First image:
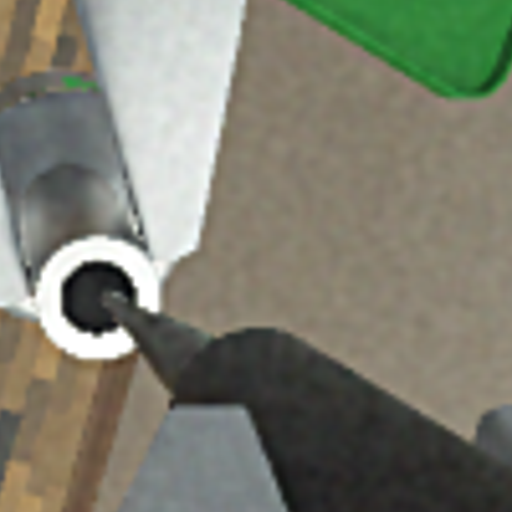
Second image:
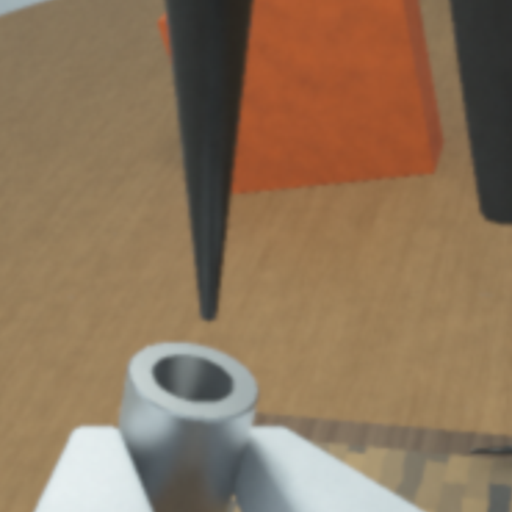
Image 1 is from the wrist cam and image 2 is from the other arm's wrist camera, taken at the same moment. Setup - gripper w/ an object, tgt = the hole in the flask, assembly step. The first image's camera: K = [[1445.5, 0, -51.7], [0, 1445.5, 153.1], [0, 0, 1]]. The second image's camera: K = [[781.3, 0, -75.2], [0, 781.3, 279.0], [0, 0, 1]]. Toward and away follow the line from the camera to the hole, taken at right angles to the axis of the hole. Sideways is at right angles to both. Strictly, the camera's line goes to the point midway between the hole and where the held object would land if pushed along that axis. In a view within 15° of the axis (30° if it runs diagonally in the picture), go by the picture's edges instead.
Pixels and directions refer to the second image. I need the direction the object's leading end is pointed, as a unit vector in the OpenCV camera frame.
[0.18, 0.84, 0.51]
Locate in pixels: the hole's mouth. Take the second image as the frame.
(192, 377)
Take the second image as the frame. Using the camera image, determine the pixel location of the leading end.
(208, 317)
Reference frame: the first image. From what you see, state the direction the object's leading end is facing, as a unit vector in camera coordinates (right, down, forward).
[-0.16, -0.12, 0.98]
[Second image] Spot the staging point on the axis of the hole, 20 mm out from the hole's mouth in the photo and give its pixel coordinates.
(218, 255)
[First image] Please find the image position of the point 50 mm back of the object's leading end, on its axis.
(245, 408)
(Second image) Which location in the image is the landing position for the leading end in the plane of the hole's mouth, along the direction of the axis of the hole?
(192, 393)
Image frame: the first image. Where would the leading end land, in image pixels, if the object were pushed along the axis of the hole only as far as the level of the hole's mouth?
(99, 272)
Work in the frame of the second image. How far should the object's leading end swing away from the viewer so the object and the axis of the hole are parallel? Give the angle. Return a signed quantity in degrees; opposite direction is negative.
-4.8
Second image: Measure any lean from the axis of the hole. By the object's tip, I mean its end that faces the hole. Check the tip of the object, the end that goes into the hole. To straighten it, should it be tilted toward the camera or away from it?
Toward the camera
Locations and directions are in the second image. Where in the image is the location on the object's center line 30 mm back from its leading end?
(208, 97)
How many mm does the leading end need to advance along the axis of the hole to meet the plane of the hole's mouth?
13 mm
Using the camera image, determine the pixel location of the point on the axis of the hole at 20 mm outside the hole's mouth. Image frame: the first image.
(112, 342)
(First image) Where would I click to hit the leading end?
(108, 297)
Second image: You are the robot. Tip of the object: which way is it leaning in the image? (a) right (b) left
a
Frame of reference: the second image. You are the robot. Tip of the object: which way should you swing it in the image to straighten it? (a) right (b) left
b
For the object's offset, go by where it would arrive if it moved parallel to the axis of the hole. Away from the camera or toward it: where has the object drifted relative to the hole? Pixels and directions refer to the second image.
Toward it
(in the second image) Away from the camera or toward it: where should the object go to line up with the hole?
Away from it
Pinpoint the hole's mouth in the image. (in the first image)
(98, 298)
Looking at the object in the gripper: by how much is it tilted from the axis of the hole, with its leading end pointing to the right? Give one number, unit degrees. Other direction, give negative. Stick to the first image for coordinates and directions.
-10.5
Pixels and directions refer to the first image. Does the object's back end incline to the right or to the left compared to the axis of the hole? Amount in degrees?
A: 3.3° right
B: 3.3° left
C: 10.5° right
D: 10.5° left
C
